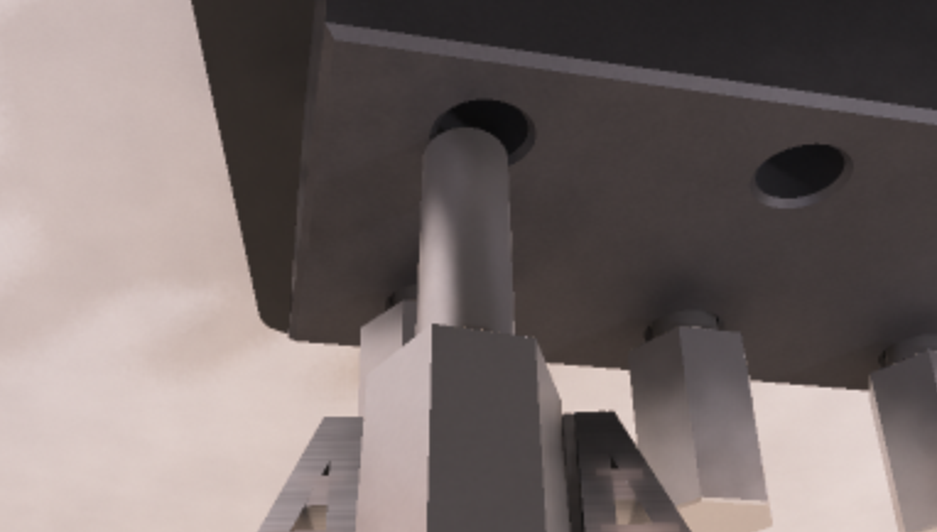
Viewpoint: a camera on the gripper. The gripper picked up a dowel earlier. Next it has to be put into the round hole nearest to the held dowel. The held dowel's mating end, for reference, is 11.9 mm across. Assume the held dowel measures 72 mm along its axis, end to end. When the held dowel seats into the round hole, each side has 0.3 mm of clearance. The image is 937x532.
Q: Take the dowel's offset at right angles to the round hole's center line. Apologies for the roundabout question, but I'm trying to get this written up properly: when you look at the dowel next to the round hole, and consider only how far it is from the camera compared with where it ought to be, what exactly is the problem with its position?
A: It's too far from the camera
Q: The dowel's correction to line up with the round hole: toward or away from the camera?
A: Toward
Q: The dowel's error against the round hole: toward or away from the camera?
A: Away
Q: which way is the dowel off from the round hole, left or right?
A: left
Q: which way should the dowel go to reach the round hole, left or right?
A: right
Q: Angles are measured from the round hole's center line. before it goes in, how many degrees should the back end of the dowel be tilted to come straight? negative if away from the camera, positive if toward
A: -12°
